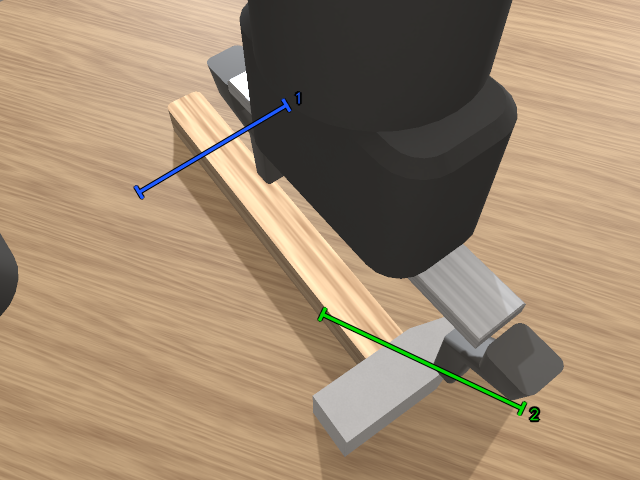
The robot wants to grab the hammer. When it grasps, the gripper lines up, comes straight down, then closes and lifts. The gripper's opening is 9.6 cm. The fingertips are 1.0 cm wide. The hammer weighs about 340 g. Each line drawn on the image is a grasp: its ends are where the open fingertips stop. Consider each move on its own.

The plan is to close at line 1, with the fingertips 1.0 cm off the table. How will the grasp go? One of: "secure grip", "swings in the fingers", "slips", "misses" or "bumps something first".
swings in the fingers

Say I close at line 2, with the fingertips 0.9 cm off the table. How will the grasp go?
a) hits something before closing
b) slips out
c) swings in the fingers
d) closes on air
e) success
a
